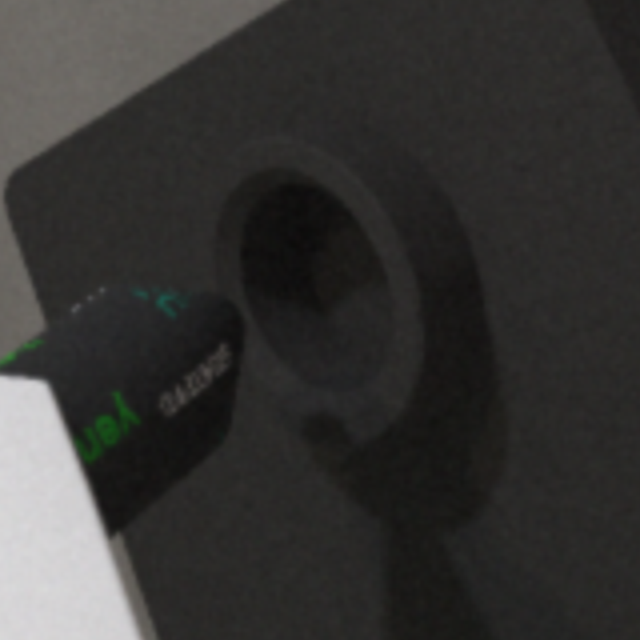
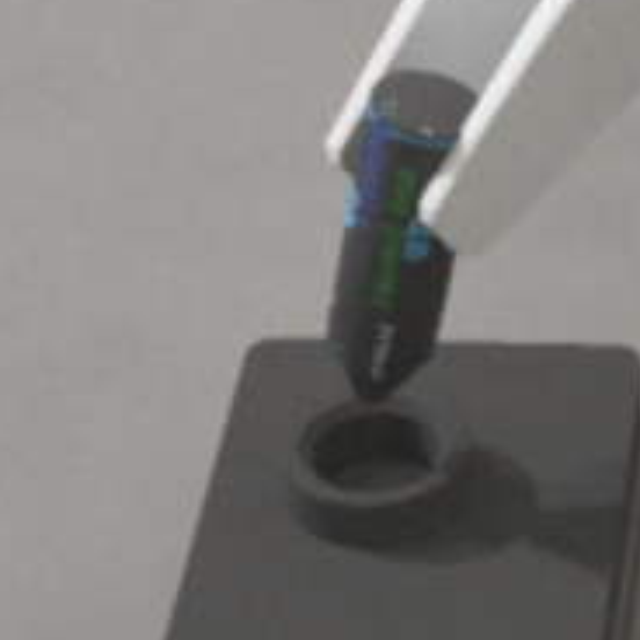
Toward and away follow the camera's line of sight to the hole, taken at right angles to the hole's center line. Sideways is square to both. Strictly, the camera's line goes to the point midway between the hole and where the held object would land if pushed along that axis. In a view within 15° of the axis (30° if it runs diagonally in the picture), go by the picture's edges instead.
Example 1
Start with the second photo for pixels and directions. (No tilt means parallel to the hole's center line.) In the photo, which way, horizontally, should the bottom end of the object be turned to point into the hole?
Right

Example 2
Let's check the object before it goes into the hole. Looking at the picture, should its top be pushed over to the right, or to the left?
Left

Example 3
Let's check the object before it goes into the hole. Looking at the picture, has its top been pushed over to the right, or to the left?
Right
